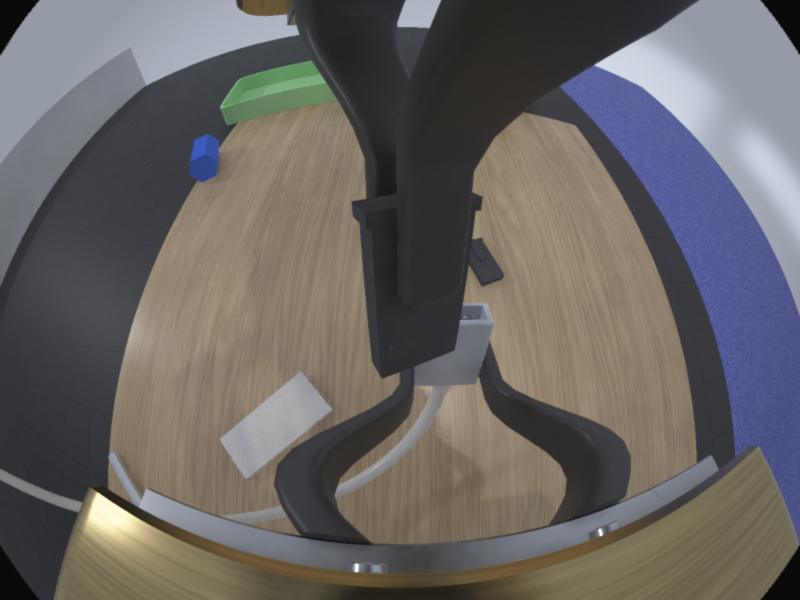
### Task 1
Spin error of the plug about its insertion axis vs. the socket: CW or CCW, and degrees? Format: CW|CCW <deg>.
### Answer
CCW 26

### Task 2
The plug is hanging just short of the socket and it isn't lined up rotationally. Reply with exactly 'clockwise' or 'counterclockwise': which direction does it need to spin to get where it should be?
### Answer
clockwise

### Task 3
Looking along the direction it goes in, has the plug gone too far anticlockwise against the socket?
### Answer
Yes

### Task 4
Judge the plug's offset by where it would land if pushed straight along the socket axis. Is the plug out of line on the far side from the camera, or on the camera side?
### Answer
On the camera side, 18.9 mm.

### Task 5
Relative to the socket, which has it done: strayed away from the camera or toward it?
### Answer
toward

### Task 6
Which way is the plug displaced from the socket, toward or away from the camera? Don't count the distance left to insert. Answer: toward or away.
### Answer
toward

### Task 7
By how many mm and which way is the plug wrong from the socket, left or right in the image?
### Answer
7.2 mm left
